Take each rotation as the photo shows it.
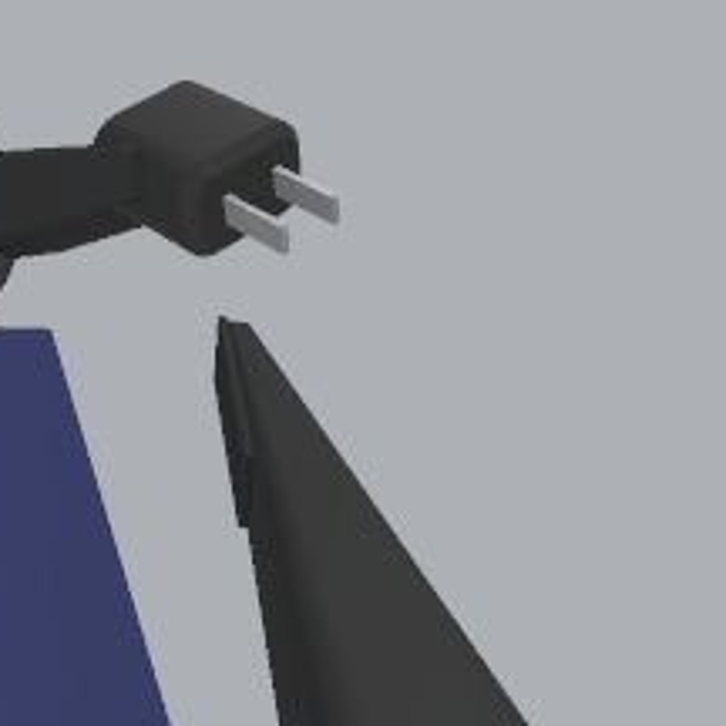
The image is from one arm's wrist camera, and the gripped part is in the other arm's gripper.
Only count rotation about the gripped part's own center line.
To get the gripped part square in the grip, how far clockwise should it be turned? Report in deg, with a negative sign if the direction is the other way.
+22
